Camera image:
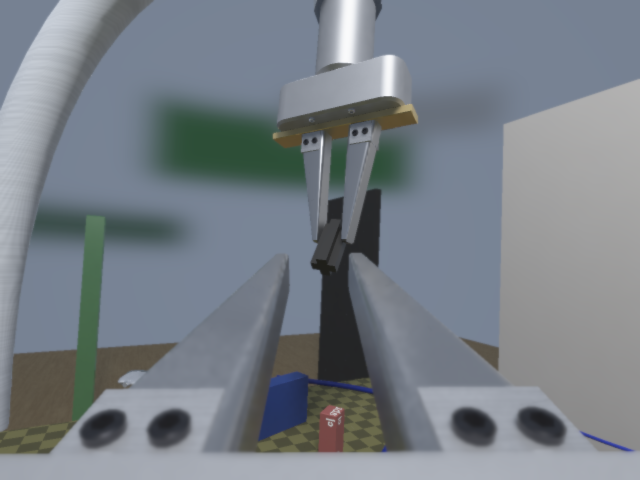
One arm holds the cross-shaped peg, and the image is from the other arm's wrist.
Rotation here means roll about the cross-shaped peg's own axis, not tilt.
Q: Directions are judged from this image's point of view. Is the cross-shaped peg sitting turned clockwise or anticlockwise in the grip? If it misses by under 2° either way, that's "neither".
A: clockwise
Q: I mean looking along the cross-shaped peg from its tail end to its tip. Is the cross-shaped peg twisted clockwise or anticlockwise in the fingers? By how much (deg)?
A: 11° anticlockwise
